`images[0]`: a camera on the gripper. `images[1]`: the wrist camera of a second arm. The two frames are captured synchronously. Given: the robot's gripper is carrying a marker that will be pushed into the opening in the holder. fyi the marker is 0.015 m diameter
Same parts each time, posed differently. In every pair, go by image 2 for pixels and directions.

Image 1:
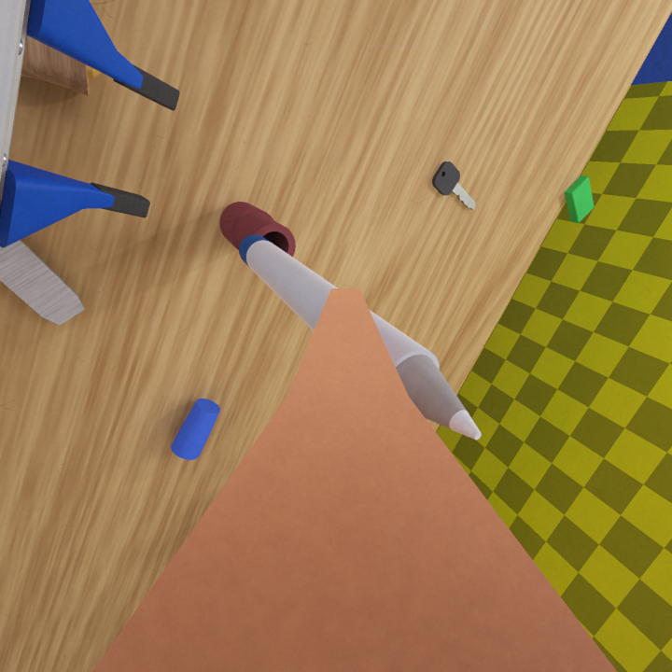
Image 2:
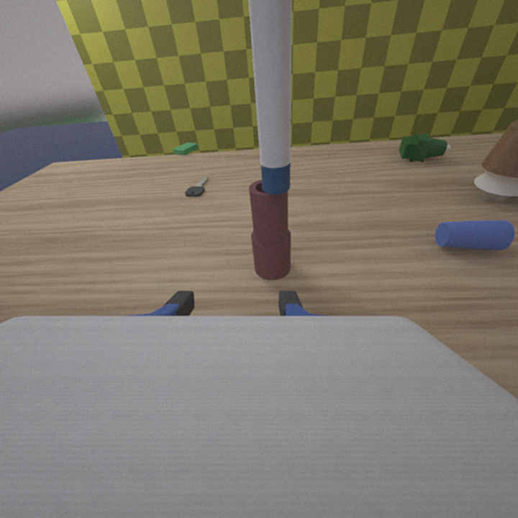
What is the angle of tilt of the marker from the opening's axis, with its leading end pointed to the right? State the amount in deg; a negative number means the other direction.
0

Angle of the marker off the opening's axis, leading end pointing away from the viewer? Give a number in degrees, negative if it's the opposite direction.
1

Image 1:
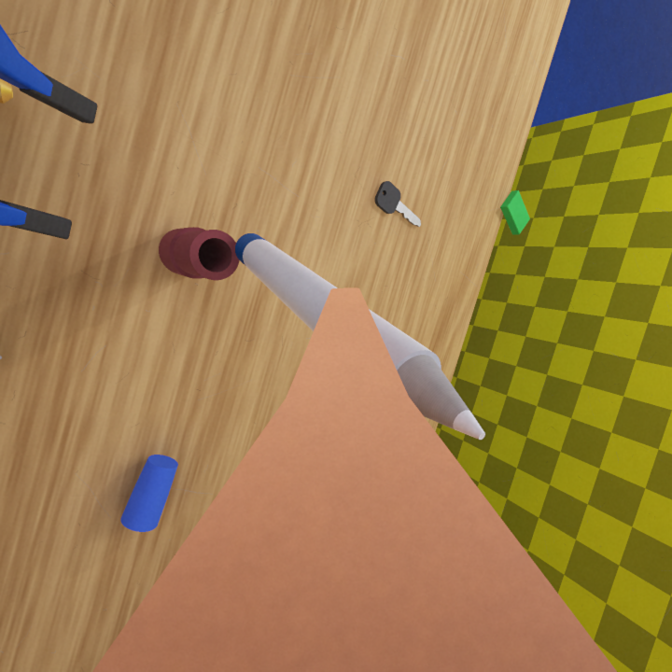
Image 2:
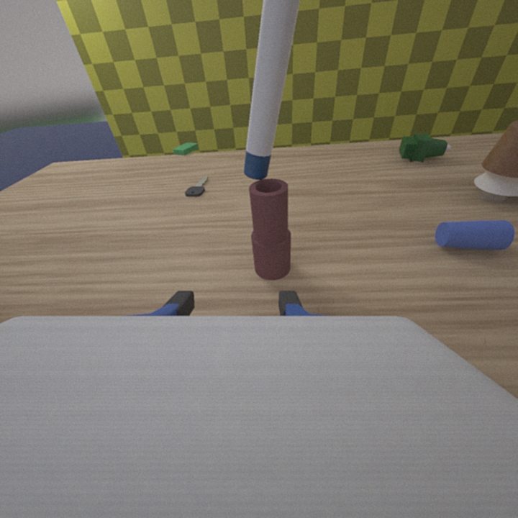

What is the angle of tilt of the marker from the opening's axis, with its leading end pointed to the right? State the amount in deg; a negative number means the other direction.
-13

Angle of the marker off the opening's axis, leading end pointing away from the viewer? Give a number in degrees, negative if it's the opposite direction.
2

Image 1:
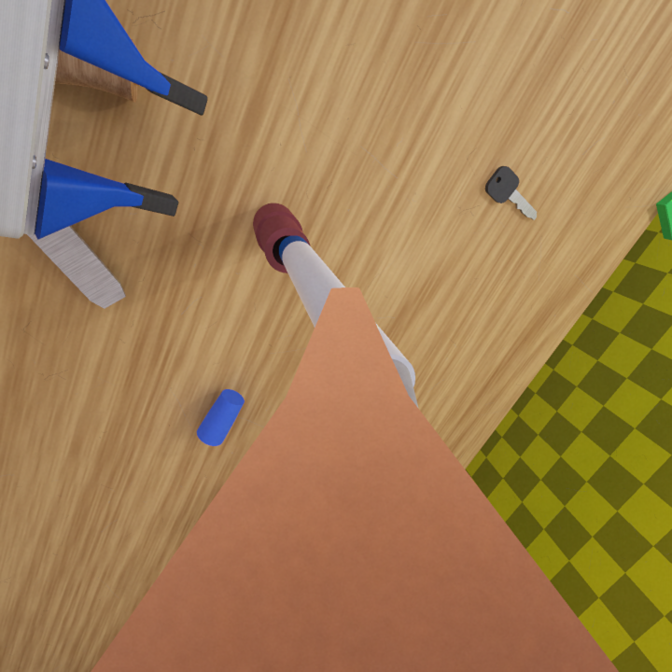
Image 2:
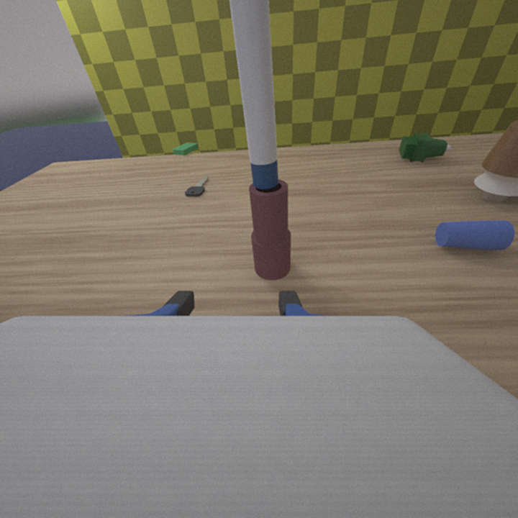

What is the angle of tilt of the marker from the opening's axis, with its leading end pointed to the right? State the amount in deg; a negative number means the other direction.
2

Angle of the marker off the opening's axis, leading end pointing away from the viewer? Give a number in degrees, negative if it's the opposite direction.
1

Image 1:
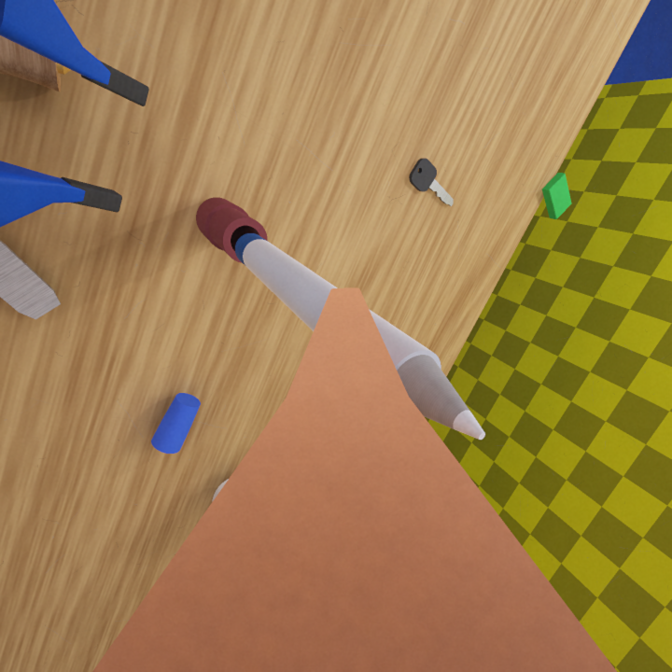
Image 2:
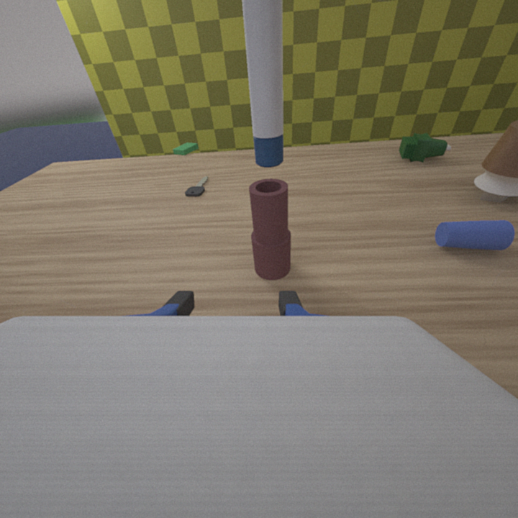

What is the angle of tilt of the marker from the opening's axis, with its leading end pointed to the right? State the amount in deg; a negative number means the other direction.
0

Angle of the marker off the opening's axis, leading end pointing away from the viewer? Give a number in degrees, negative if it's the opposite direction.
0

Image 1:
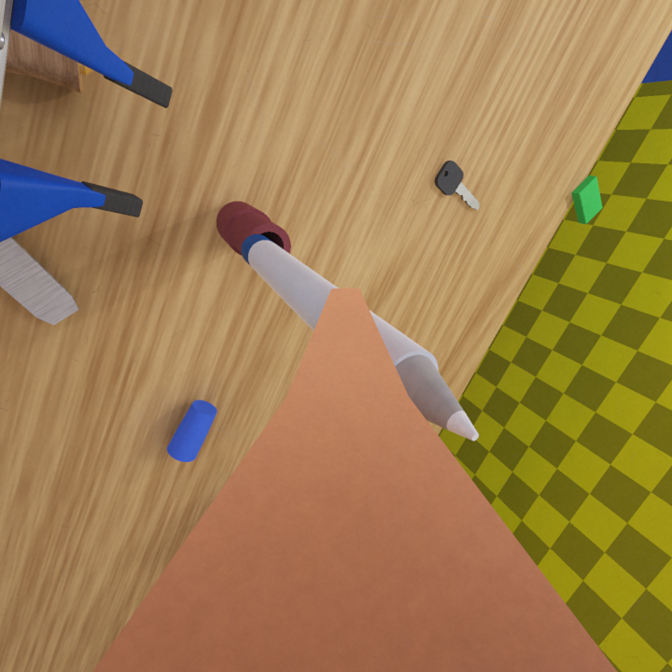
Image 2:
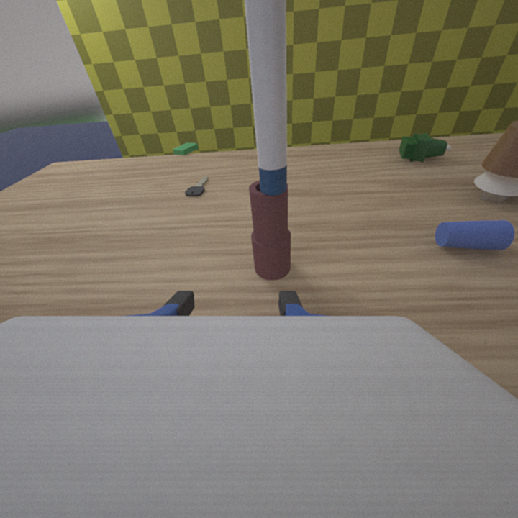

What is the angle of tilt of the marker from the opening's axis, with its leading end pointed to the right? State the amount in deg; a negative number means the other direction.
0

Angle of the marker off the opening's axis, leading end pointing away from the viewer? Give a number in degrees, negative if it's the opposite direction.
0

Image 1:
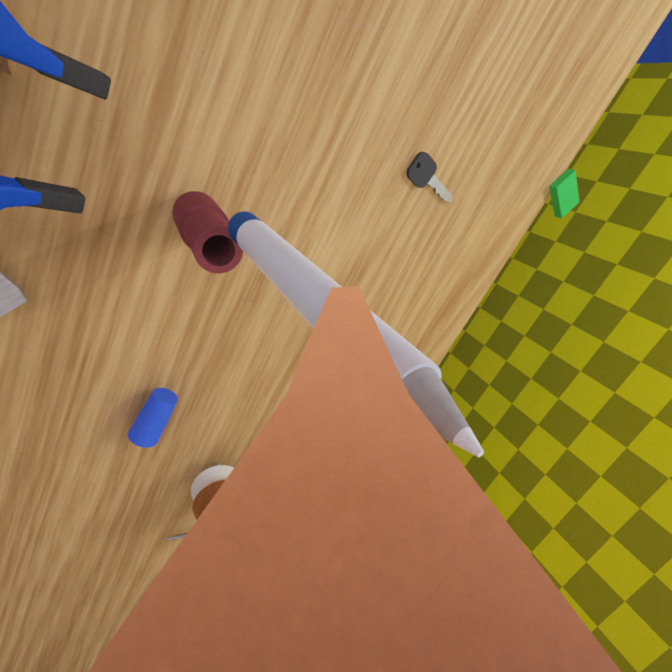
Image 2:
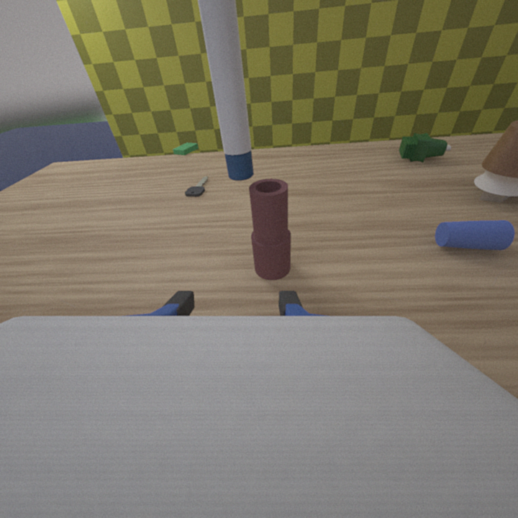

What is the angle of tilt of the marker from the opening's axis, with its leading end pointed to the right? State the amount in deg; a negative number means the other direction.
1

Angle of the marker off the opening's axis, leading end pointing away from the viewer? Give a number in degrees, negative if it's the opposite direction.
-2
